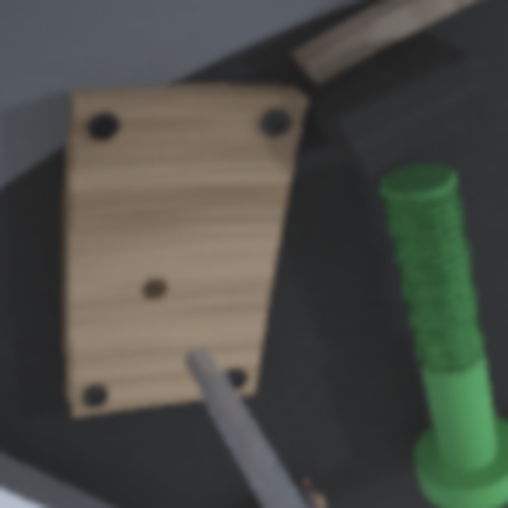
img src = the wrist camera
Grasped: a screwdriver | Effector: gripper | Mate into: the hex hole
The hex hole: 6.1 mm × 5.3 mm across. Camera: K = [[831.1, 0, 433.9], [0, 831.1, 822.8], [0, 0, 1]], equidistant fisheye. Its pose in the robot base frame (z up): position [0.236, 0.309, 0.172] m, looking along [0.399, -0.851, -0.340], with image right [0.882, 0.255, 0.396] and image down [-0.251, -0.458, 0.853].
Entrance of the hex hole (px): (154, 289)
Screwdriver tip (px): (196, 357)
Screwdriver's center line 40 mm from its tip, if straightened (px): (254, 491)
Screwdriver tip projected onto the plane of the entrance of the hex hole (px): (166, 287)

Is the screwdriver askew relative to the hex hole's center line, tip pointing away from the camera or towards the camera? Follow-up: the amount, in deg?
Away, 1 degree

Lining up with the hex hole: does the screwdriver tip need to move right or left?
Left

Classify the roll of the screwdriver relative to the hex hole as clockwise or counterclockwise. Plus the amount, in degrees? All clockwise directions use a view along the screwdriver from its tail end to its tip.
Unclear from this view: somewhere between 17 degrees clockwise and 22 degrees counterclockwise. I'd look again from closer, or from another side.

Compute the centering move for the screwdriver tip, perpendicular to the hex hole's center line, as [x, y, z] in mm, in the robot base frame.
[-2.5, -0.2, 0.0]

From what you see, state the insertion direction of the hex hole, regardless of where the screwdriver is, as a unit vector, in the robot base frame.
[0.00, 0.00, -1.00]

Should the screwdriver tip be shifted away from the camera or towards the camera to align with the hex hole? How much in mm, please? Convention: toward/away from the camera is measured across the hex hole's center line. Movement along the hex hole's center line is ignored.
Towards, 1 mm

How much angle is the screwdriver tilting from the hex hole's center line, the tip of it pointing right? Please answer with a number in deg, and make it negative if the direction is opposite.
-4

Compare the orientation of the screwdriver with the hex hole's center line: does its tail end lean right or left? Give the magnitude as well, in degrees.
Right, 4 degrees
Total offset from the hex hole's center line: 3 mm
